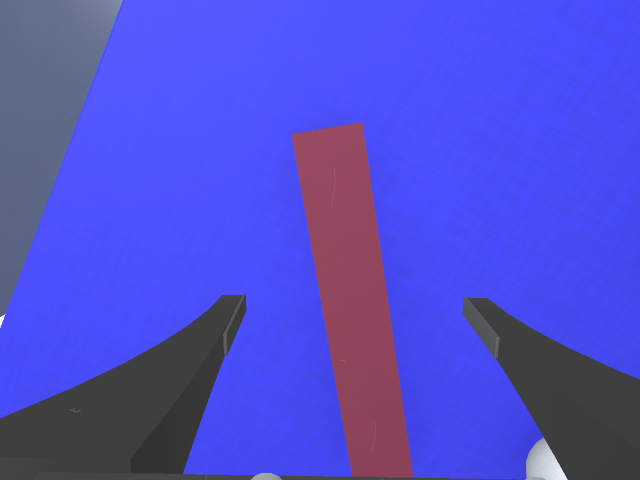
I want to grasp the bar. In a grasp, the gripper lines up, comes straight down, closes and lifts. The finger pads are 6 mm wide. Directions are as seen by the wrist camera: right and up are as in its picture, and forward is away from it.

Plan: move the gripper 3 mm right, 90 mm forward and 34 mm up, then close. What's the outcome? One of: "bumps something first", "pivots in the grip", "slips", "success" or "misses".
success

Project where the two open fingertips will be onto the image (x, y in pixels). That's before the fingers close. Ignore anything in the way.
(278, 214) and (415, 215)

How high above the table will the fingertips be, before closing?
14 mm
